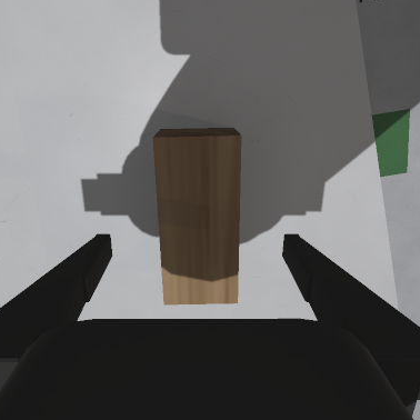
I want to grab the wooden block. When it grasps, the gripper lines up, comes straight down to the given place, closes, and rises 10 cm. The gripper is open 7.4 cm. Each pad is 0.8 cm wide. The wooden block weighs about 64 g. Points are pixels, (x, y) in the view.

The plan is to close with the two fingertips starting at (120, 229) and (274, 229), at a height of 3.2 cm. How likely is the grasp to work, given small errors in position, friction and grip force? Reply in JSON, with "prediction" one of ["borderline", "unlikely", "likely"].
{"prediction": "borderline"}
